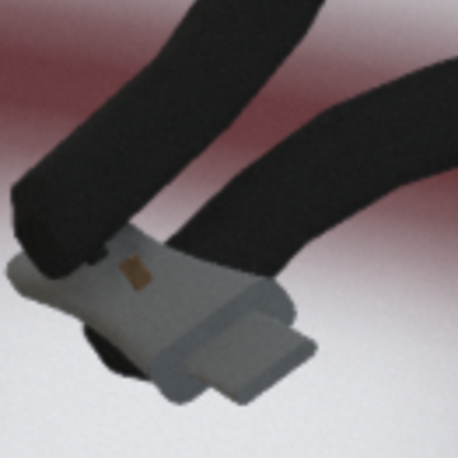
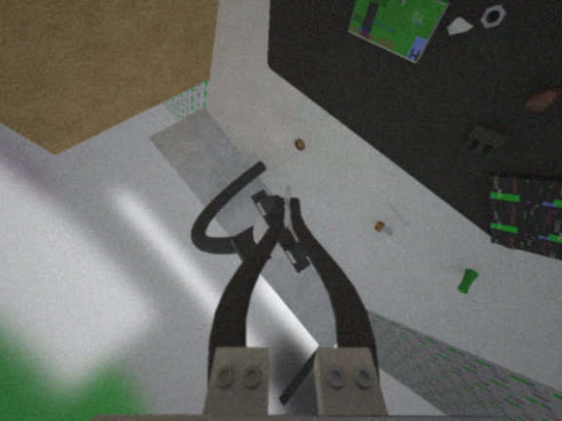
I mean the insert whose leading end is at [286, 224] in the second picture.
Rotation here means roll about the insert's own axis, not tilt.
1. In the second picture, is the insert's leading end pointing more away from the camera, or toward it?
away

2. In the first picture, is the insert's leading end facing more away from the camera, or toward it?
toward
